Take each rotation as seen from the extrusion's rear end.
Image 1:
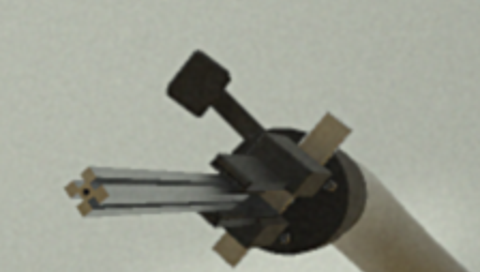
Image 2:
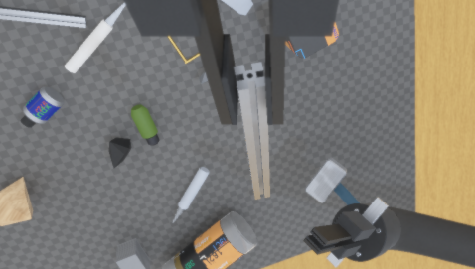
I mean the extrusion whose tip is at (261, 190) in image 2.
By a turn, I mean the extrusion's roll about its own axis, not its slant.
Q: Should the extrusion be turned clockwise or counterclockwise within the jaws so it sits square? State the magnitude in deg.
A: 12° clockwise
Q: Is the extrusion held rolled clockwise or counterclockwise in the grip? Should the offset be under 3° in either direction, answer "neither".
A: Counterclockwise
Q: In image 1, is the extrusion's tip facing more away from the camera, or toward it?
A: Toward
